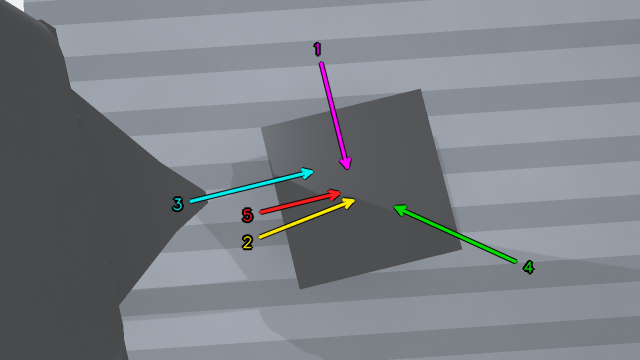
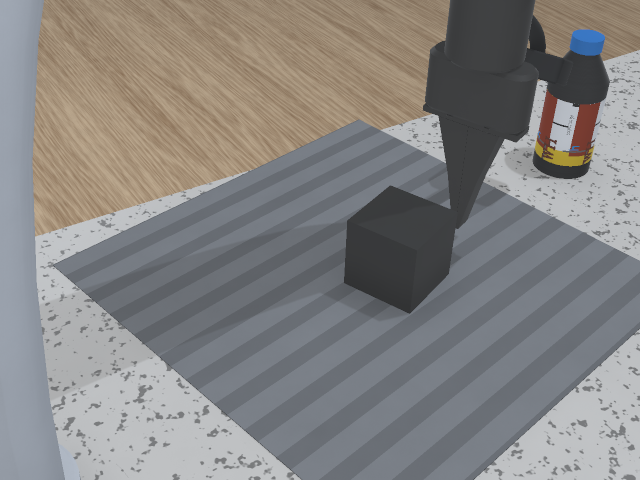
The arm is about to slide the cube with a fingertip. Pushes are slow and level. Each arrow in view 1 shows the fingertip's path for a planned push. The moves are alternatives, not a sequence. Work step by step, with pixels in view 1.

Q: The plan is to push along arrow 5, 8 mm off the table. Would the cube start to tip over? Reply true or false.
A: Center of mass: (353, 189)
Path: (261, 212) to (338, 193)
The push is 8 mm up, and the edge of the base is 32 mm past the center of mass.
Tipping takes table friction over about 4.0, and most tables have less.
Answer: false

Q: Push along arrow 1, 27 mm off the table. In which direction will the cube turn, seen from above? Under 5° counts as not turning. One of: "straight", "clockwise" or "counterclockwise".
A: Center of mass: (353, 189)
Path: (321, 63) to (347, 167)
The line of the push goes through the center of mass.
That leaves almost no lever to turn it.
Answer: straight
